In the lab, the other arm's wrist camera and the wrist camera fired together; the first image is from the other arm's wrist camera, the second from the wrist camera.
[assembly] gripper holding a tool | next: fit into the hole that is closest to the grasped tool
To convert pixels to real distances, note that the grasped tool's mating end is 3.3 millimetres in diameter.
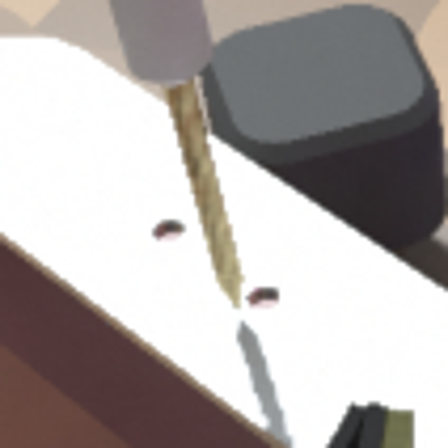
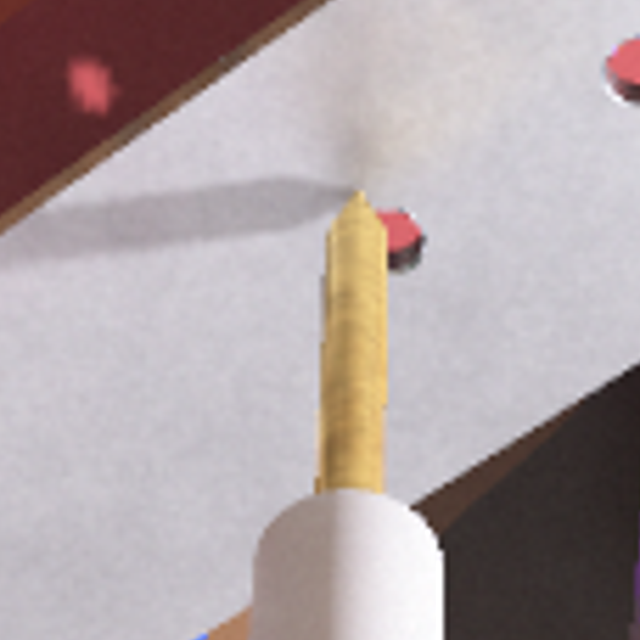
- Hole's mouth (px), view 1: (263, 297)
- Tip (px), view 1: (238, 310)
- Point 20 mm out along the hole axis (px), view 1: (237, 165)
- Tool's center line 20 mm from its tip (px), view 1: (202, 175)
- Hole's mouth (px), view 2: (388, 242)
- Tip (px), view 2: (358, 195)
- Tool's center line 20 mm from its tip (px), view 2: (352, 392)
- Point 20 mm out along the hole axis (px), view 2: (370, 455)
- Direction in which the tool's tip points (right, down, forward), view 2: [0.03, -0.63, 0.77]
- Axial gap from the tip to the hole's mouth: 0 mm
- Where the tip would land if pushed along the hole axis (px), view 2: (358, 193)
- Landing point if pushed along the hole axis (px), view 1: (238, 311)
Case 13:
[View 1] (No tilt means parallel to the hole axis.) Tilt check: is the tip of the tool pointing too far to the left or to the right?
right
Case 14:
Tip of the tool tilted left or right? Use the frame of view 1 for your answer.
Right
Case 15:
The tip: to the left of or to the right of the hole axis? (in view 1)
Left
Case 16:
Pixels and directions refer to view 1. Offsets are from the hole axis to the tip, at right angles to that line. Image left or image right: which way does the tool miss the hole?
Image left
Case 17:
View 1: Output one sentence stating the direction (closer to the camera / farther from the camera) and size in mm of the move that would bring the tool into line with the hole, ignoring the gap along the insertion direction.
Move it 1 mm farther from the camera.
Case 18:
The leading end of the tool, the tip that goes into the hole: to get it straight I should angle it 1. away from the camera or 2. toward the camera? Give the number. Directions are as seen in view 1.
1
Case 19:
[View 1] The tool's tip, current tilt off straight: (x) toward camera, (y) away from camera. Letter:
x
